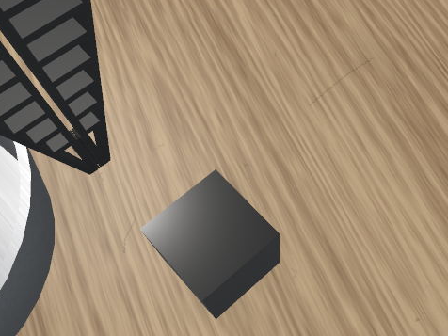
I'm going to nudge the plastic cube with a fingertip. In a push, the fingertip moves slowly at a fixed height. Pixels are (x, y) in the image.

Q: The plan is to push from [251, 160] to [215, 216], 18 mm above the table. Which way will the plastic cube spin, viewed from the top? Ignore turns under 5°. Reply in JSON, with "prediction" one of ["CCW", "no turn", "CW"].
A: {"prediction": "CCW"}
